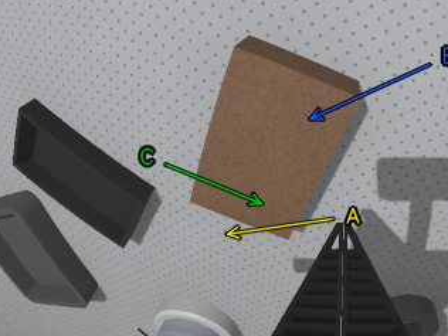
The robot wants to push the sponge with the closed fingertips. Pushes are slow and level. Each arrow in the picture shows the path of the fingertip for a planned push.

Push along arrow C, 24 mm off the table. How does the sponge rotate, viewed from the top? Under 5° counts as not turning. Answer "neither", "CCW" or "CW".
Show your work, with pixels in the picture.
The push goes from (165, 164) to (261, 203).
In the picture, it goes mostly right.
The center of mass is at (268, 144). Projected to the push's height, it's at (265, 152).
The push's line passes below the center of mass.
Pushing right, below the center of mass, turns it counterclockwise.
Answer: CCW
